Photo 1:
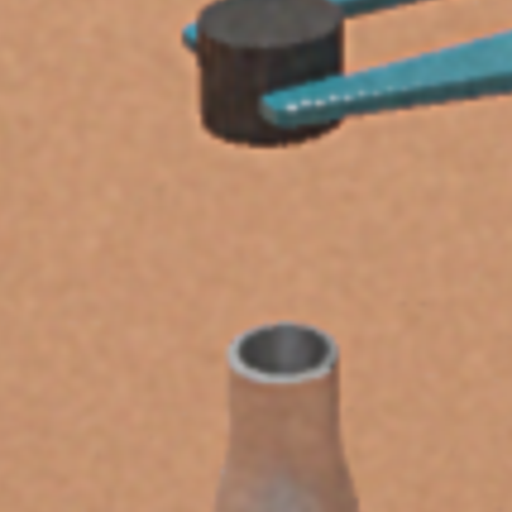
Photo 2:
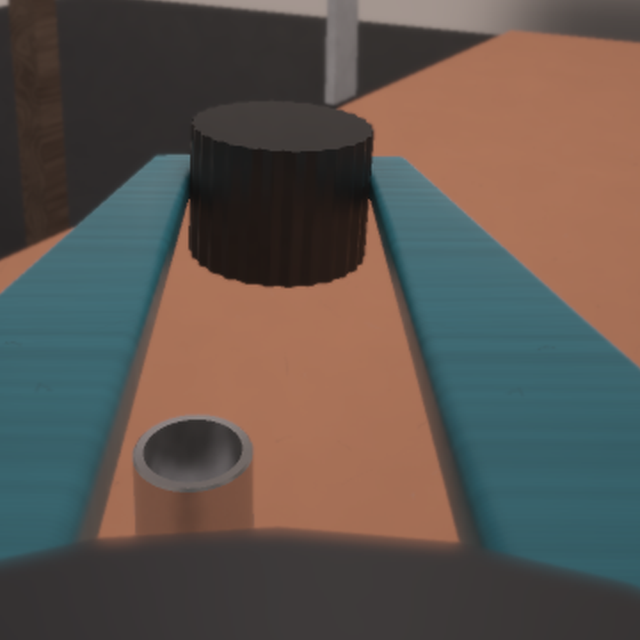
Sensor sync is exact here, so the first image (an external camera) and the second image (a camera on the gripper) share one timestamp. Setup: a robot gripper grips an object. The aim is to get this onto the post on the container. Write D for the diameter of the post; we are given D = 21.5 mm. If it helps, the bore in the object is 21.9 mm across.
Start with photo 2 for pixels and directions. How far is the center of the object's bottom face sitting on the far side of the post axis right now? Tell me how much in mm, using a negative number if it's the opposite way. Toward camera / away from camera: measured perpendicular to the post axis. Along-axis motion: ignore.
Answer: -7.0
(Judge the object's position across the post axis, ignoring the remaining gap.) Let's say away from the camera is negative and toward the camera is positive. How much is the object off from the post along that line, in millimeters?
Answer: +7.0 mm
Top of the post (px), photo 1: (283, 350)
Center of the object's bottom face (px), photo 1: (273, 115)
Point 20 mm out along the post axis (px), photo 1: (282, 258)
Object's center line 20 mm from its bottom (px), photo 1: (269, 19)
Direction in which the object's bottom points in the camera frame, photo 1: [0.02, 0.95, 0.31]
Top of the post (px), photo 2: (193, 449)
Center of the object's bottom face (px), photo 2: (276, 247)
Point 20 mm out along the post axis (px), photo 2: (190, 348)
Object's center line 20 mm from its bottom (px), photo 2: (282, 126)
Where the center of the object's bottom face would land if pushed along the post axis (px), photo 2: (275, 472)
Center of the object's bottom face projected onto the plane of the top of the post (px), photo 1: (276, 306)
